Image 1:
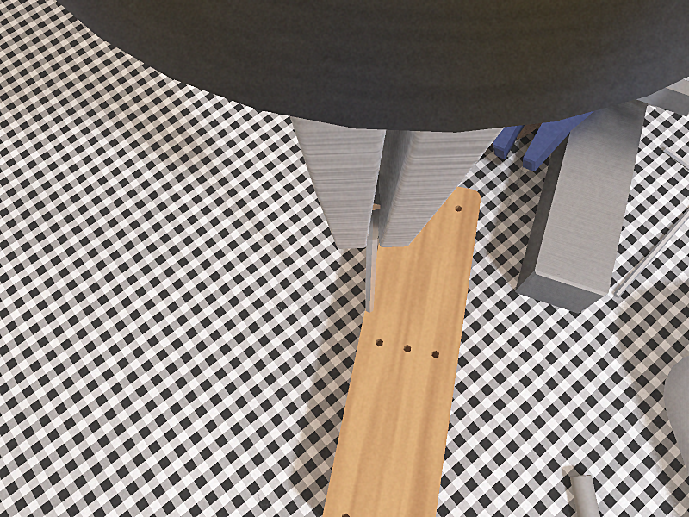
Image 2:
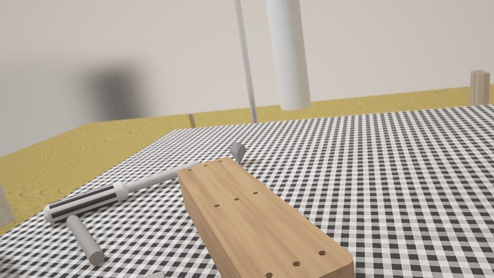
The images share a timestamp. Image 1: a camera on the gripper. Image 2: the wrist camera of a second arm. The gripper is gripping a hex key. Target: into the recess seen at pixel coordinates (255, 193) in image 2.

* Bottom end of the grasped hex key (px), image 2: [255, 122]
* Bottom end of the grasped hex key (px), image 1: [369, 308]
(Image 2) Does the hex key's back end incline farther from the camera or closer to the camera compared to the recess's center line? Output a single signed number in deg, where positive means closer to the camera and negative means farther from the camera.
-0.3
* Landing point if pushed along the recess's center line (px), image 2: [266, 191]
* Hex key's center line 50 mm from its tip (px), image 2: [240, 25]
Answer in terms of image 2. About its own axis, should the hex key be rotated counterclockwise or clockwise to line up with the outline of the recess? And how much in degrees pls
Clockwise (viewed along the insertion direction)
Can't tell exactly from this view: probably between 33.0° clockwise and 0.0°. A closer look or another angle would help.
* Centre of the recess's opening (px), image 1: [379, 342]
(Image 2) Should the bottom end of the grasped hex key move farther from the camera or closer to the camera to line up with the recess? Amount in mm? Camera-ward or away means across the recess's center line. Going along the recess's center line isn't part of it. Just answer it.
Farther, 0.3 mm
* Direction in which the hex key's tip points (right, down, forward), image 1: [0.03, 0.35, 0.94]
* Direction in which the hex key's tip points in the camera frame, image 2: [0.15, 0.95, 0.28]
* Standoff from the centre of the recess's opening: 40.5 mm
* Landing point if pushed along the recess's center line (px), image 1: [367, 334]
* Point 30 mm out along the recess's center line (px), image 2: [247, 143]
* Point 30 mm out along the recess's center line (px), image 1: [382, 325]
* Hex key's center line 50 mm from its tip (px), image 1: [371, 257]
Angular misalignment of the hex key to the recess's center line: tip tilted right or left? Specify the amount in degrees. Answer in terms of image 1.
Right, 0.8°
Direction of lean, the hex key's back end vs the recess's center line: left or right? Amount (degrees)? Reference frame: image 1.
Left, 0.8°
